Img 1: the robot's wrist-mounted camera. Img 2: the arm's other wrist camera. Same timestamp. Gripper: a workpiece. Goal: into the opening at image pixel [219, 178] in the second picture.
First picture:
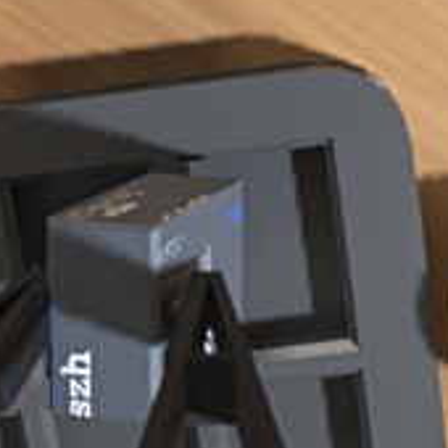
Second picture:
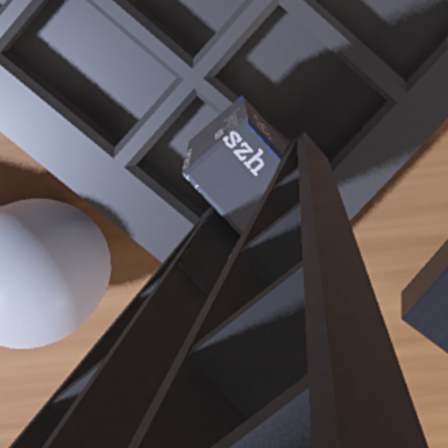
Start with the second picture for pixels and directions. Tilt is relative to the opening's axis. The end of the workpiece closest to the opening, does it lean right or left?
It leans left.
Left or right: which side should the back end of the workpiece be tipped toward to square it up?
Left
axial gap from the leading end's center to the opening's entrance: 4.3 mm
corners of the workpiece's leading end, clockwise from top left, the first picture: (157, 177), (239, 182), (238, 333), (157, 326)
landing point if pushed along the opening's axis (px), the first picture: (200, 247)
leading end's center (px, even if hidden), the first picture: (197, 255)
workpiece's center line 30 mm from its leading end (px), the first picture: (120, 310)
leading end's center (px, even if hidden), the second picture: (254, 159)
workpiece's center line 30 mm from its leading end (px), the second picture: (261, 190)
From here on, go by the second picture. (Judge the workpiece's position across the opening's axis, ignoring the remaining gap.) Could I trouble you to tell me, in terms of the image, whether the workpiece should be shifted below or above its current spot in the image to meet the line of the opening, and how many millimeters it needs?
Below, 6.0 mm
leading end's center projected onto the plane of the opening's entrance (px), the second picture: (258, 153)
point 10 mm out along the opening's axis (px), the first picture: (265, 274)
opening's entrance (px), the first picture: (268, 255)
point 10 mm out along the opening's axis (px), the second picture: (209, 194)
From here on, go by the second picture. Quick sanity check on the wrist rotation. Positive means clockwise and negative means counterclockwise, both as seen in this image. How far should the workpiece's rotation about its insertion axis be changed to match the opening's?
-8°
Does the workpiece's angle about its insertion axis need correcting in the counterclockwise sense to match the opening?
Yes.
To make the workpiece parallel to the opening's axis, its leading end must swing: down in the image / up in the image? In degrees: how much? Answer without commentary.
up, 6°
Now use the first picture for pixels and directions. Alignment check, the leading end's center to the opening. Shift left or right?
right
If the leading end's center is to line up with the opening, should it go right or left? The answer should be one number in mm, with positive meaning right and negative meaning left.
10.9
